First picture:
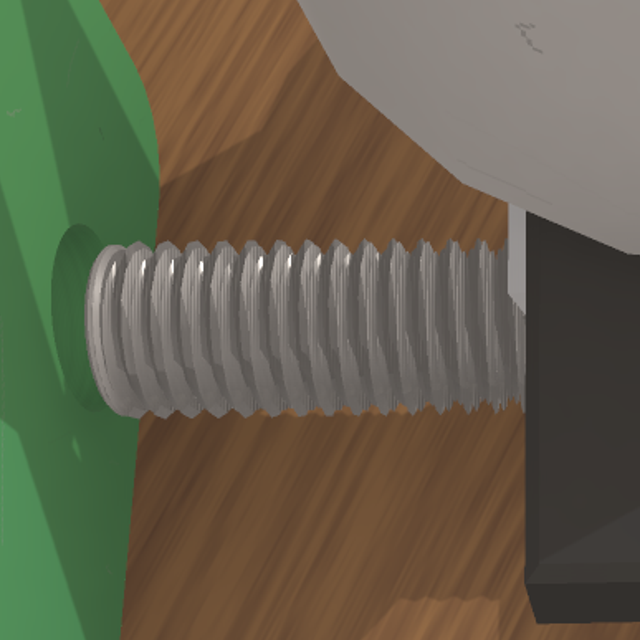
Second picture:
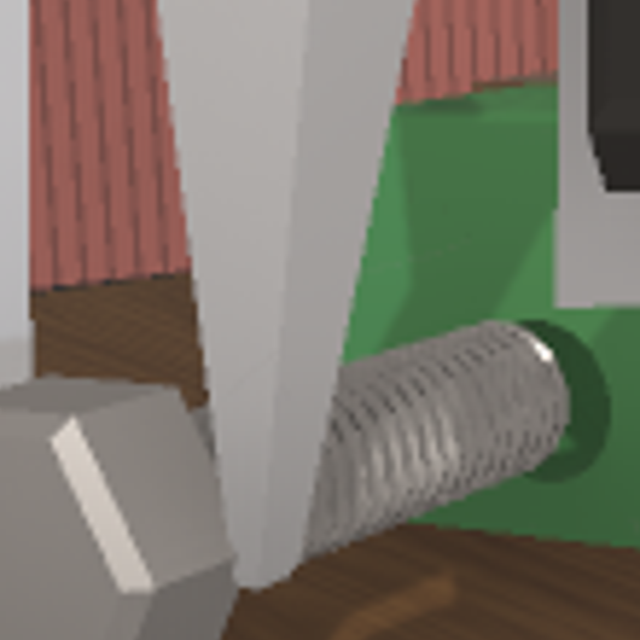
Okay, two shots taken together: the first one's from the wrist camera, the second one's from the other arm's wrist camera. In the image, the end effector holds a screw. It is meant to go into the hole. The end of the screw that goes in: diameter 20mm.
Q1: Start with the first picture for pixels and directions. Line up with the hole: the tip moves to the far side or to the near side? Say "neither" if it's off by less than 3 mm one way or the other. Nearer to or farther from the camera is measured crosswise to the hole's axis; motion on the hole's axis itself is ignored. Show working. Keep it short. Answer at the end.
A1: The first picture: tip at [115, 331], hole at [89, 319]
The second picture: tip at [508, 395], hole at [541, 401]
Let g be the gap along the axis, d the offset away from the first picture's camera, and s the offset downward in the first picture
s ≈ 1.4 mm
In the first picture it looks 2.7 mm out along the axis: 0.93 g + 0.36 d = 2.7
In the second picture it looks -2.2 mm across the axis (down is positive): 0.99 d + 0.12 s = -2.2
Solving: g = 3.8 mm, d = -2.4 mm
Answer: neither

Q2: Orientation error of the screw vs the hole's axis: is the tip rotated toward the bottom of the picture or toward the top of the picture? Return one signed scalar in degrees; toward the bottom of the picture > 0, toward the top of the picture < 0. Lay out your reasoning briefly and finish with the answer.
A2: Tip at [115, 331]
30 mm back along its center line: [378, 328]
If it were straight, that would be at [378, 324]
The difference has a component of 3.1 px toward the bottom of the picture
At about 8.97 px/mm, that's 3.1 / 8.97 = 0.3 mm
Its back end leans asin(0.3 / 30) = 1° that way, so its tip points toward the top of the picture
Answer: -1

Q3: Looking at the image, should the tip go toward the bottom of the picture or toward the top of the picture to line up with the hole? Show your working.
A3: Tip at [115, 331], hole at [89, 319]
Gap along the axis ≈ 3.8 mm
Pushed straight in, it lands at [82, 332]
Its miss has a component of 12.8 px toward the bottom of the picture
Scale that way ≈ 8.9 px/mm
Offset = 12.8 / 8.9 = 1.4 mm
Answer: up

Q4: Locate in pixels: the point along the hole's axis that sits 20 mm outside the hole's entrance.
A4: [262, 314]

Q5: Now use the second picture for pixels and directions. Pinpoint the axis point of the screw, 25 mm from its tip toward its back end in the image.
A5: [383, 439]

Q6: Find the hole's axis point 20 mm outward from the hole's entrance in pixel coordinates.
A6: [447, 435]

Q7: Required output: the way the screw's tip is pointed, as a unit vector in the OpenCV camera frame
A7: [0.51, -0.09, 0.86]

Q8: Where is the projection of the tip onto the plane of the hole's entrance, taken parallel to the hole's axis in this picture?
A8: [525, 389]
